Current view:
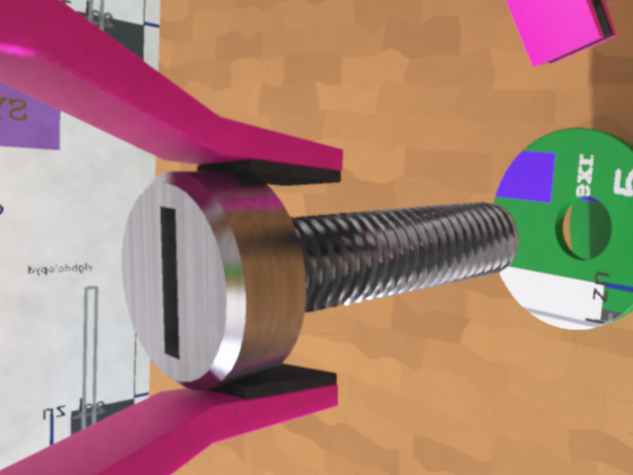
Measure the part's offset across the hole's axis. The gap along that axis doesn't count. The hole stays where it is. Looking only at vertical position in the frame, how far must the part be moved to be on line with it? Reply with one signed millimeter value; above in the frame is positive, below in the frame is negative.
+1.9 mm

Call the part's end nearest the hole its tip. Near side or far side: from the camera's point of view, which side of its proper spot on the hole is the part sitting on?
Far side

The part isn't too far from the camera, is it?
Yes, it is.

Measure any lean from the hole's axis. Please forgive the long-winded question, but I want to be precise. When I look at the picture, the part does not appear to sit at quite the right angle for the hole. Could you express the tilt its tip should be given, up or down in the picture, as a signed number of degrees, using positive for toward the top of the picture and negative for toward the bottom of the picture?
-4°

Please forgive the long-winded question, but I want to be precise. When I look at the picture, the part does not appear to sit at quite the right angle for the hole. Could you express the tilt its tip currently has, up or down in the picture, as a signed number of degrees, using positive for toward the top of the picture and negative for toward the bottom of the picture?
+4°
